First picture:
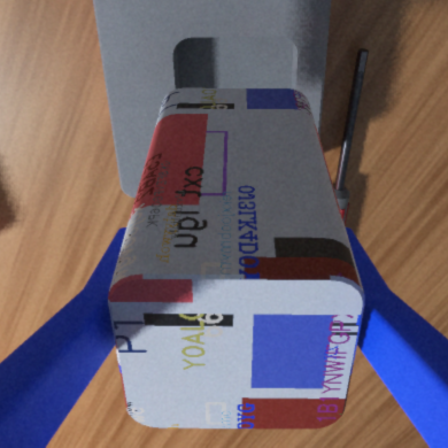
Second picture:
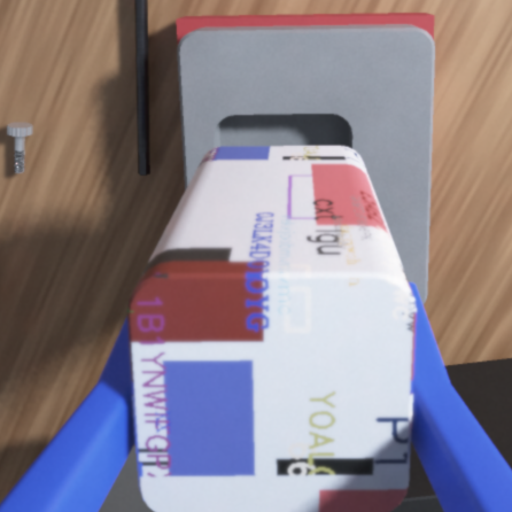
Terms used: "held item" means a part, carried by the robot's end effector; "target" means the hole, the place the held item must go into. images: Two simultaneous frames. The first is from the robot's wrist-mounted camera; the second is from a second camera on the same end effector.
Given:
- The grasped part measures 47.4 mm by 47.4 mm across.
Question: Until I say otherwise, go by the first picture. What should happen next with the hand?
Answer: Shift the part 1 mm towards the camera. Then guide it straight in.
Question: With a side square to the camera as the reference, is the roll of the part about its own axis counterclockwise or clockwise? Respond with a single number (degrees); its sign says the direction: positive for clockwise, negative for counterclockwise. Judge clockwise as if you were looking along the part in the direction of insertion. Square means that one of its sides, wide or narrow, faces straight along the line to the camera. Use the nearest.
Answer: 0
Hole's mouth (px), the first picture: [235, 93]
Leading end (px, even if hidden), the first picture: [235, 150]
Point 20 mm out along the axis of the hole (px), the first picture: [236, 117]
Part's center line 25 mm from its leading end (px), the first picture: [235, 197]
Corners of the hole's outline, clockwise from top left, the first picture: [171, 37], [298, 35], [293, 143], [179, 145]
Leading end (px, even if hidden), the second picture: [282, 223]
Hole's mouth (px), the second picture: [284, 180]
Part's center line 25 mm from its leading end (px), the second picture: [280, 262]
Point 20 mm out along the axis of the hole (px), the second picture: [282, 200]
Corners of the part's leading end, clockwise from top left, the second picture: [201, 147], [362, 147], [359, 294], [206, 295]
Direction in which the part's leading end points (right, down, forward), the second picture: [-0.01, -0.20, 0.98]
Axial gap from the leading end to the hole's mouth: 41 mm
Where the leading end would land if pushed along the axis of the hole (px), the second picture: [285, 178]
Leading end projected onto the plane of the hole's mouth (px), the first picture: [234, 96]
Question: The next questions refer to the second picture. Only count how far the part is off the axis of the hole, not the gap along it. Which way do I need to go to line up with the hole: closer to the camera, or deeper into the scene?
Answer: Deeper into the scene.
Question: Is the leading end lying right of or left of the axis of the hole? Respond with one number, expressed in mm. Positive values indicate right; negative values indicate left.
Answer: 0
